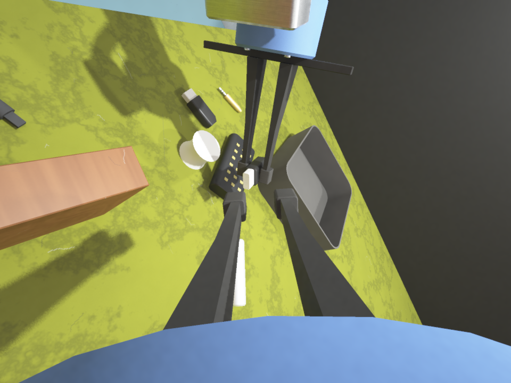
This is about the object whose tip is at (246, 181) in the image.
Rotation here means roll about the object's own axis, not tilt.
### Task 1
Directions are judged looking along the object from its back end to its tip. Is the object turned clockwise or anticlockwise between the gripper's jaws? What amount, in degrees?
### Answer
9 deg clockwise
